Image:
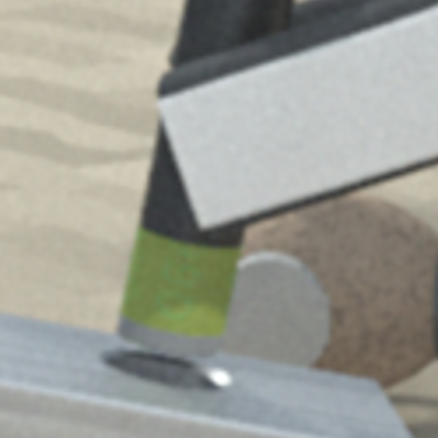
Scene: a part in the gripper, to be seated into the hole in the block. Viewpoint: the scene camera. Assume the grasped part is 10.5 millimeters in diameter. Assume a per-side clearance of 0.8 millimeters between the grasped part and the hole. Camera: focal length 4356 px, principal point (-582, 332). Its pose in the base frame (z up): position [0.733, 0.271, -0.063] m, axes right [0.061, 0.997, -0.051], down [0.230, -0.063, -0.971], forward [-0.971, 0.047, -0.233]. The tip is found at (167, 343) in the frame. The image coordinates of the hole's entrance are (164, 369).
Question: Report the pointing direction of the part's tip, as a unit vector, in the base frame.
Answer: [-0.02, -0.21, -0.98]

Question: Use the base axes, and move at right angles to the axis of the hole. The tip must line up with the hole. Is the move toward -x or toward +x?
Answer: +x

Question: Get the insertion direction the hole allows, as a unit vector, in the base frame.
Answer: [-0.03, -0.22, -0.98]

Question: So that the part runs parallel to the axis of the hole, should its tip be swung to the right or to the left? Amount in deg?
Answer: Left, 1 degree

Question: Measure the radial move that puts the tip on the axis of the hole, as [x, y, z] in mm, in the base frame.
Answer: [1.7, -0.2, 0.0]

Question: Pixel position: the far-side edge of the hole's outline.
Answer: (167, 356)

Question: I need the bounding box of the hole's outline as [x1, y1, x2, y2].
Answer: [104, 351, 225, 388]

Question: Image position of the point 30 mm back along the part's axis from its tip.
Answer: (229, 49)

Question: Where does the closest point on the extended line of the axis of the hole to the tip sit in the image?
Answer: (169, 347)

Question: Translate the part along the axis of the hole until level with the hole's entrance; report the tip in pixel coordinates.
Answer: (162, 365)

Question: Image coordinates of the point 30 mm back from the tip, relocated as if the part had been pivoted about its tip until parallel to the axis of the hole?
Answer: (233, 49)

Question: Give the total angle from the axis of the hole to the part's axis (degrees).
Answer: 1 degree

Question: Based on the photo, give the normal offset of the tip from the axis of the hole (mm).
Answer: 1.7 mm
